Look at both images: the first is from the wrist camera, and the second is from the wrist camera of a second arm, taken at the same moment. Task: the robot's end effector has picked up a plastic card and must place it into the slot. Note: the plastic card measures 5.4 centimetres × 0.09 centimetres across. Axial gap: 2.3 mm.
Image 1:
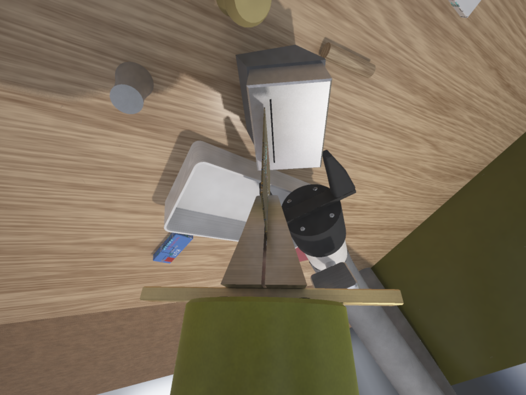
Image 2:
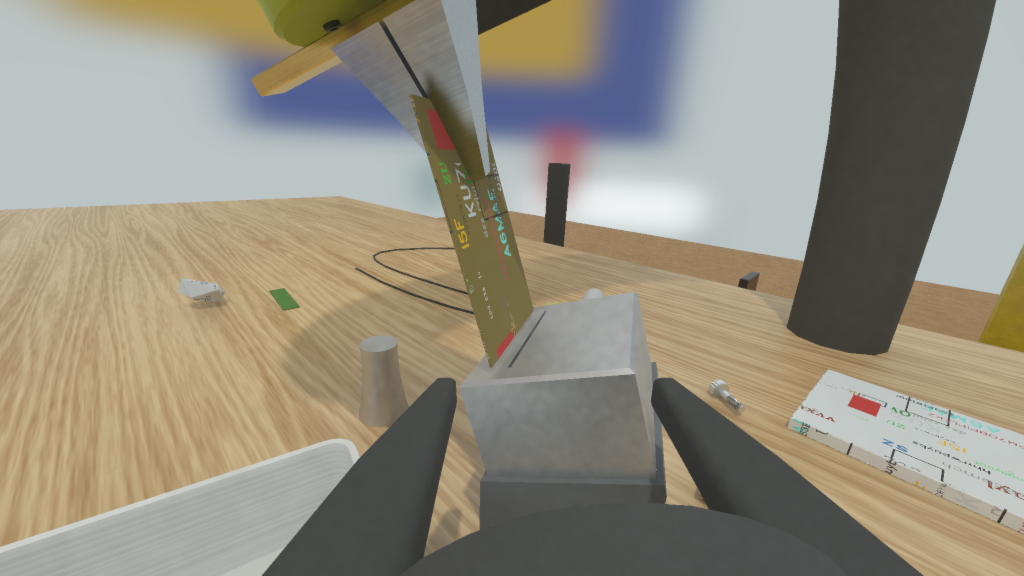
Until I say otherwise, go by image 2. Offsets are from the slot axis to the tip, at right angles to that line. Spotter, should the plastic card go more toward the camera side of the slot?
No
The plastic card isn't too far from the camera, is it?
No, it isn't.
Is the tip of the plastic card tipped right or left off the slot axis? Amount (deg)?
0°
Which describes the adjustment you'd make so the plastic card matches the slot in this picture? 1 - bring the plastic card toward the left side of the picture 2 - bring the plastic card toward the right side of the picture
2
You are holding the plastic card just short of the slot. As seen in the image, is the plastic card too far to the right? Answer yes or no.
No
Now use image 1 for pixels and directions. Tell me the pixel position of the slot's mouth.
(272, 134)
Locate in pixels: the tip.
(267, 141)
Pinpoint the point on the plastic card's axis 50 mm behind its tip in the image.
(266, 184)
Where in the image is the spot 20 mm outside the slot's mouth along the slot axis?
(272, 148)
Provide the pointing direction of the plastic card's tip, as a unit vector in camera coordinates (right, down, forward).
[0.01, -0.71, 0.71]
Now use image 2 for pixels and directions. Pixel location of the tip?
(515, 334)
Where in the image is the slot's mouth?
(530, 334)
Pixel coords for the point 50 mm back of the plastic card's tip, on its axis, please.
(481, 209)
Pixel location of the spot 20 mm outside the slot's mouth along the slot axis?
(517, 287)
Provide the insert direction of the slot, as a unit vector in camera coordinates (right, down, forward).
[0.25, 0.94, 0.22]
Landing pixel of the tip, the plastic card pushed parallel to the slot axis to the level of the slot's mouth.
(517, 340)
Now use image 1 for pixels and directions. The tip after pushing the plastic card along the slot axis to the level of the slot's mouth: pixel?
(267, 139)
